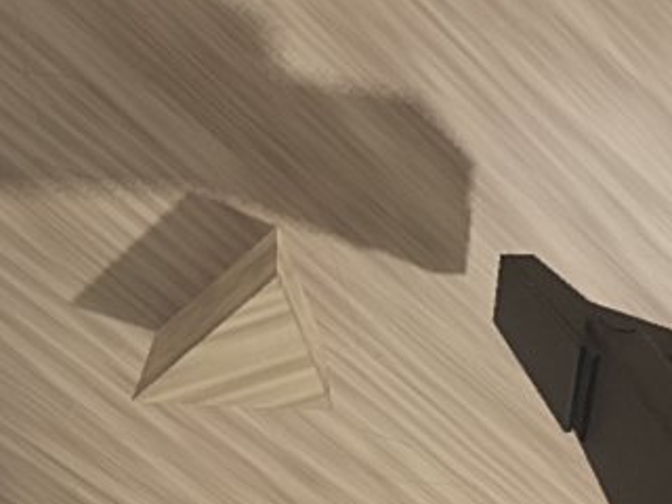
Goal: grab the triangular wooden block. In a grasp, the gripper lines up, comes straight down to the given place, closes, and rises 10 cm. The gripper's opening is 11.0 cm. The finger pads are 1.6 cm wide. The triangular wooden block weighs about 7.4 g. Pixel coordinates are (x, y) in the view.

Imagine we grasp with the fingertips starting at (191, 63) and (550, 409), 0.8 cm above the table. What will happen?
The fingers miss it, and close on air.
